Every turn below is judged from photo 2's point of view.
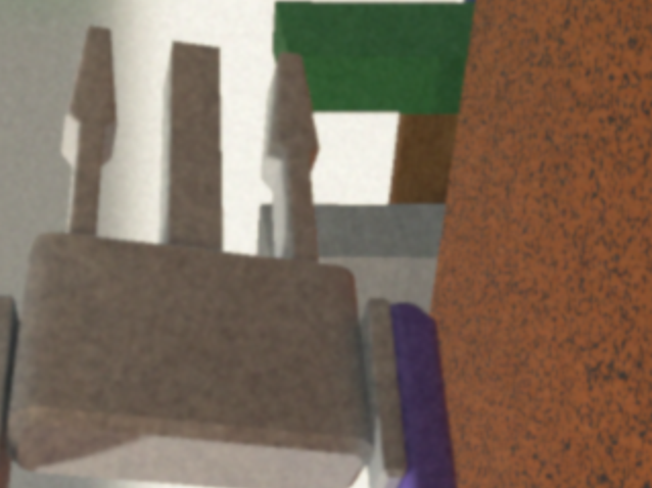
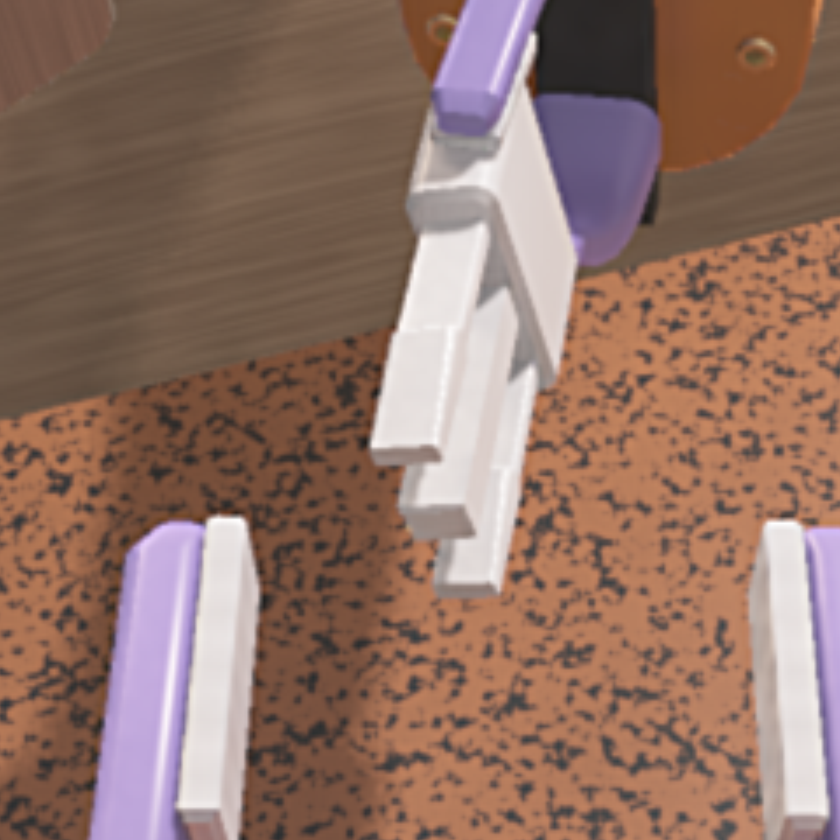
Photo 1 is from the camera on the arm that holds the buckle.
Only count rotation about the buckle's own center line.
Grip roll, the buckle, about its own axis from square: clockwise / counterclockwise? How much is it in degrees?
10° counterclockwise
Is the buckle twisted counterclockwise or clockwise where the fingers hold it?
counterclockwise
